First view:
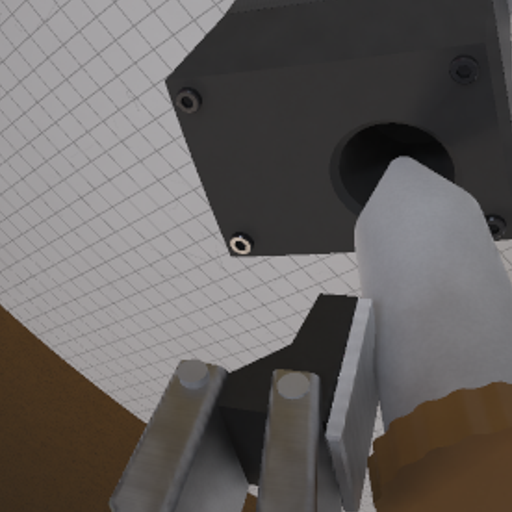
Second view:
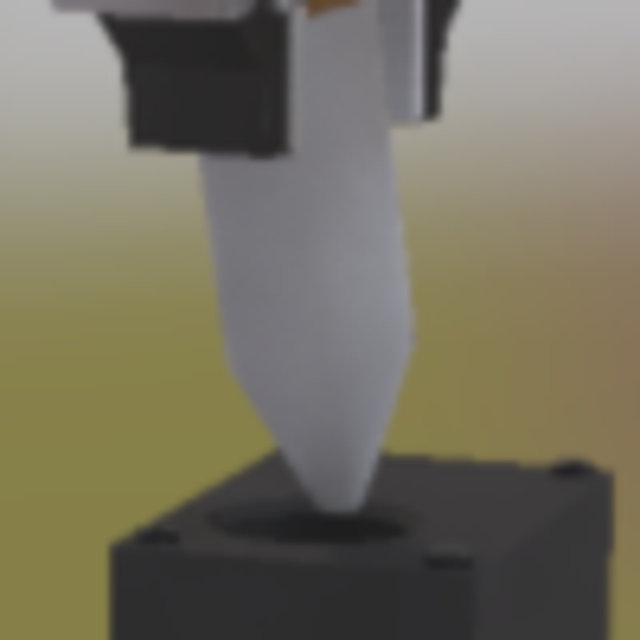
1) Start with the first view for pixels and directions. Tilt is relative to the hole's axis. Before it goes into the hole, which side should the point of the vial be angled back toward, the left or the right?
It should be angled back toward the right.
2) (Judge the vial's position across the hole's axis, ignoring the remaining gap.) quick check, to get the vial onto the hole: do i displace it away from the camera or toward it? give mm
away from the camera, 5.8 mm
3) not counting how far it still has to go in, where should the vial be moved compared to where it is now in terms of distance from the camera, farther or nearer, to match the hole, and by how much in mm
farther, 5.8 mm
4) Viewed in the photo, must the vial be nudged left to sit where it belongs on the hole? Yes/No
Yes
